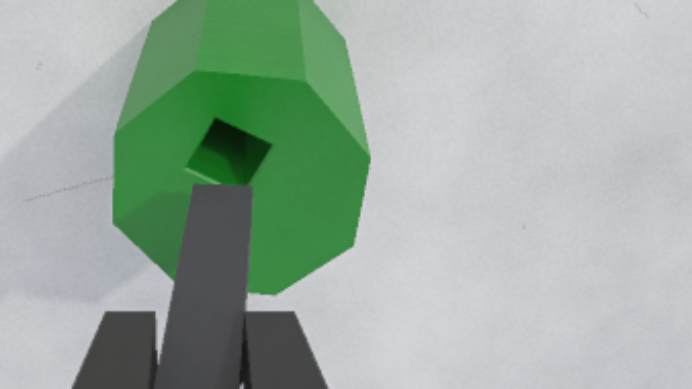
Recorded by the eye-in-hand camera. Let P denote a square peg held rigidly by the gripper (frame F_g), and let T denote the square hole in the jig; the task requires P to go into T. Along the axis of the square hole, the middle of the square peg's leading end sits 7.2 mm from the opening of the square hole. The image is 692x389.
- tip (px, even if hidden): (223,208)
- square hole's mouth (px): (229,157)
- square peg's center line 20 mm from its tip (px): (214,280)
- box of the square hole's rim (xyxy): [186, 118, 272, 194]
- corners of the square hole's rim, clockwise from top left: (215,118), (272,146), (242,194), (186,168)
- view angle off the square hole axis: 28.1°
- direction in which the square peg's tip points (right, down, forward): [0.08, -0.58, 0.81]
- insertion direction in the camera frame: [0.06, -0.63, 0.78]
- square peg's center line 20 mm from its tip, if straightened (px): (216,287)
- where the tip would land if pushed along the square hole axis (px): (225,185)
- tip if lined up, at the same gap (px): (227,180)
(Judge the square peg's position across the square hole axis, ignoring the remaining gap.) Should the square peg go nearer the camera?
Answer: Yes
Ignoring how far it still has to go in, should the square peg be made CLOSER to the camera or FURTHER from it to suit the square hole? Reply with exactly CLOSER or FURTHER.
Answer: CLOSER
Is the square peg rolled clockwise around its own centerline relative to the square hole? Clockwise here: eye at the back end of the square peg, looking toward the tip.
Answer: no
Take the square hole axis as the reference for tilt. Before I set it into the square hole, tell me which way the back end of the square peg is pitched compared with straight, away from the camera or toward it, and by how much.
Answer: Toward the camera by 3.0°
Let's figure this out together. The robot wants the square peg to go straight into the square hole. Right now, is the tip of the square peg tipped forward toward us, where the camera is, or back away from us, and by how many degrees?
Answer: Back away from us, 3.0 degrees.
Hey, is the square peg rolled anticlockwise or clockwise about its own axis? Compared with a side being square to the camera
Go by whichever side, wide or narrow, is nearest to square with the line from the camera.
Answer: anticlockwise
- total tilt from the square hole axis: 3.2°
